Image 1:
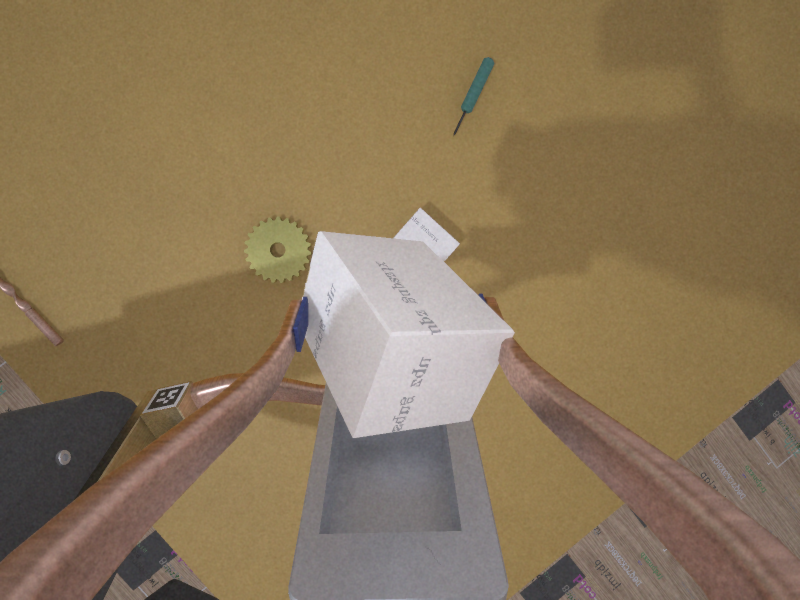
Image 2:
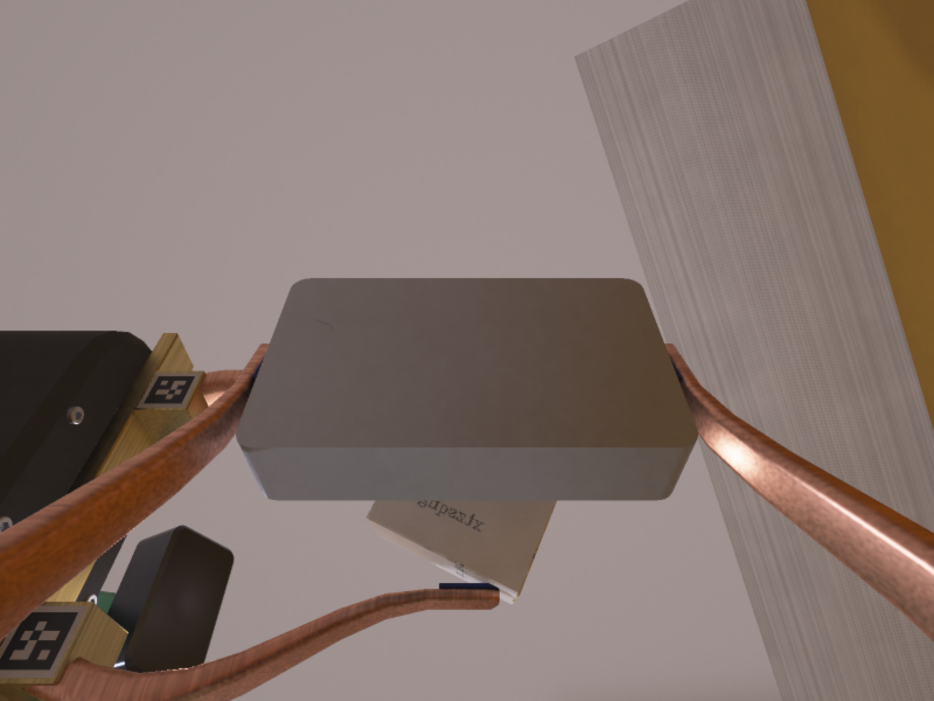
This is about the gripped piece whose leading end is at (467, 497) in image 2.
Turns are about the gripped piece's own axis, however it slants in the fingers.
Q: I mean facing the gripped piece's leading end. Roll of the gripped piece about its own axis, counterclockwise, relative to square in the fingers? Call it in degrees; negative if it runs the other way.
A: -26
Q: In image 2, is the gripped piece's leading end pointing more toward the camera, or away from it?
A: Toward
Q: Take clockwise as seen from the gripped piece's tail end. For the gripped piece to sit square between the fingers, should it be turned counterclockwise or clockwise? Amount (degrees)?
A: Clockwise, 26 degrees
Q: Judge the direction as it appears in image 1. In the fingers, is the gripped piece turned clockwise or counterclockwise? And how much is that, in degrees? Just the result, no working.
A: Counterclockwise, 26 degrees
